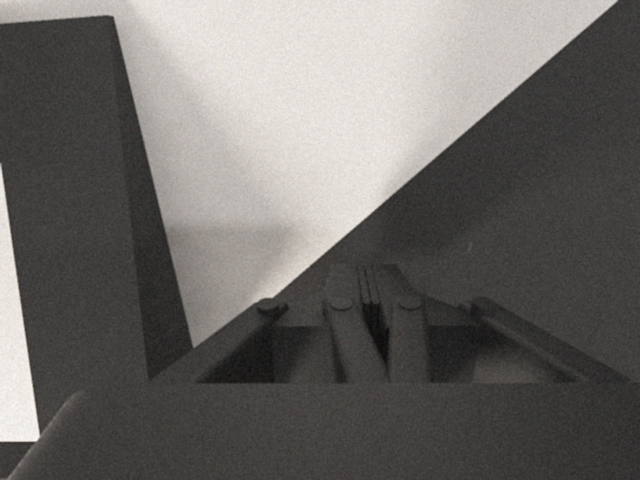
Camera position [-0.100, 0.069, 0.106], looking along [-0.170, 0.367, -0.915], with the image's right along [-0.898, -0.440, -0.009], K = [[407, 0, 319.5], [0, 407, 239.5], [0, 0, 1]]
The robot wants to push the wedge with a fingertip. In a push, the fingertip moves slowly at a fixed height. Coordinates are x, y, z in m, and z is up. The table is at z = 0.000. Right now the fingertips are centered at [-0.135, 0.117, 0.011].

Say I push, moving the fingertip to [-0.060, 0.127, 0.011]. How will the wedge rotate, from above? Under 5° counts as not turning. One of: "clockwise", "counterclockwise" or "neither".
counterclockwise

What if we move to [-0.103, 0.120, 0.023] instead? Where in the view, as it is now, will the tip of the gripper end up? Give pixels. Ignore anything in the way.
[238, 277]

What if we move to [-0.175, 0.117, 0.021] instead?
[496, 374]
